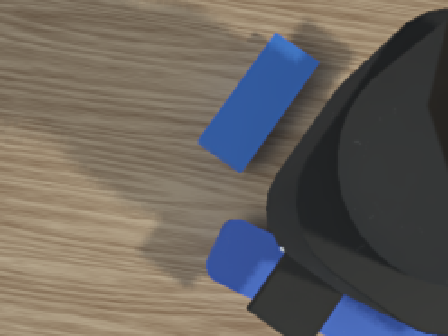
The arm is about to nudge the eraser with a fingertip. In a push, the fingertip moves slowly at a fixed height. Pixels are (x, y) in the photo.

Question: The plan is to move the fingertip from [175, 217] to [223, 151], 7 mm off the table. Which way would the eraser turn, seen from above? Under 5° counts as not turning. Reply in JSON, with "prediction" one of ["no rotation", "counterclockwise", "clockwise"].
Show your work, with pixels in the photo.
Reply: In the photo, it goes mostly up.
The center of mass is at [257, 104].
The push's line passes through the center of mass.
Pushing up, through the center of mass, slides it with almost no turn.
Answer: {"prediction": "no rotation"}
